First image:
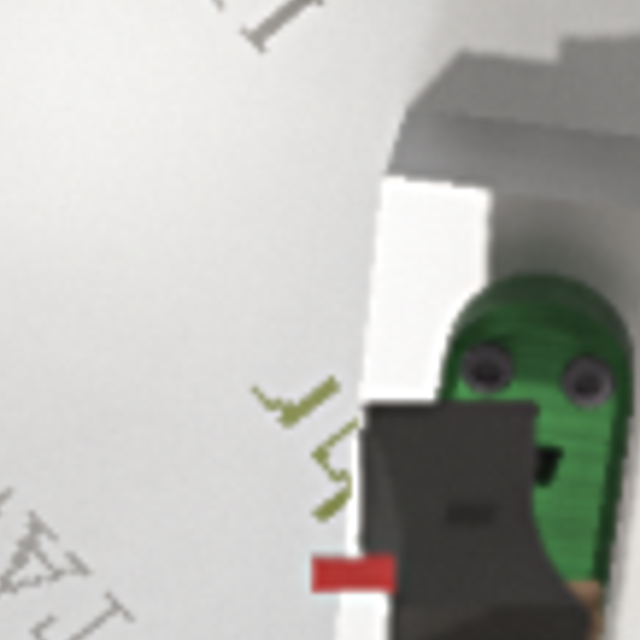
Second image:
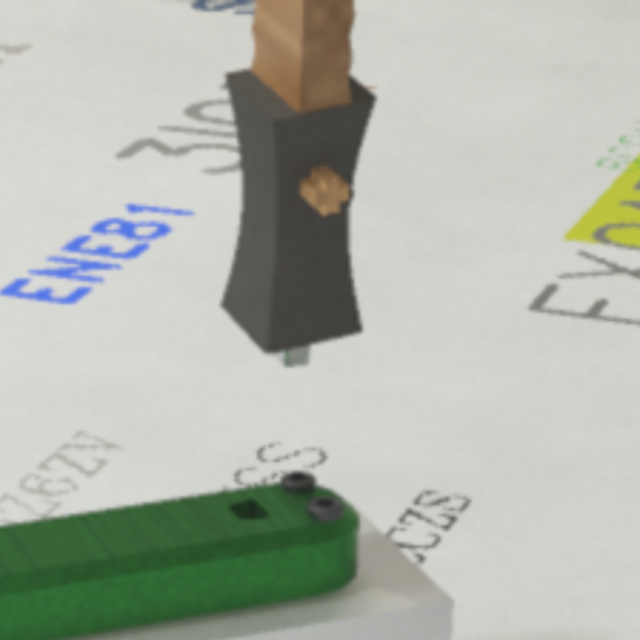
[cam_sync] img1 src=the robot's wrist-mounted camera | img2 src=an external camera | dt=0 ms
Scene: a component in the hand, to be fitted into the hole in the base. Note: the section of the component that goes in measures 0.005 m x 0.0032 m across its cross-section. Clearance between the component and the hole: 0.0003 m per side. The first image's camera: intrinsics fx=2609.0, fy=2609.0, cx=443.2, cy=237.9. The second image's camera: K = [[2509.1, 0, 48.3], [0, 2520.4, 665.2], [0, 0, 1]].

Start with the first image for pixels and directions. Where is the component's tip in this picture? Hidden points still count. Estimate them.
(441, 443)
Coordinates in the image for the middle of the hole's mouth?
(527, 463)
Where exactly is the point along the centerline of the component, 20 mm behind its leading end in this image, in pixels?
(465, 580)
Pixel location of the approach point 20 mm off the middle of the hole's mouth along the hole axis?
(515, 573)
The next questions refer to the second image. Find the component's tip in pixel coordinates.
(289, 357)
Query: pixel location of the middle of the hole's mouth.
(248, 510)
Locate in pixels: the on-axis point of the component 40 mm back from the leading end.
(302, 33)
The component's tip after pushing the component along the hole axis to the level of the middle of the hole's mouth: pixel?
(286, 479)
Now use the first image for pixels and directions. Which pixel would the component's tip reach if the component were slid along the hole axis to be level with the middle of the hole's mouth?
(455, 366)
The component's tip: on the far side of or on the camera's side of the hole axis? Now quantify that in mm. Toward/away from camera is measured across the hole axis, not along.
camera's side, 7 mm
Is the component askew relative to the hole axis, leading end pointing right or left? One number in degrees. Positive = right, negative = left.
-9
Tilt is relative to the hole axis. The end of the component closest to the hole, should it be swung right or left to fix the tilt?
It should be swung right.
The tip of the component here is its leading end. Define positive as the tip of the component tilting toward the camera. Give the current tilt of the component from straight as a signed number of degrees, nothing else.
3
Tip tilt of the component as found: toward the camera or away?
As found, the tip is tilted 3° toward the camera.
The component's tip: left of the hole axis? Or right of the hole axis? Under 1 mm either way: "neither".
left
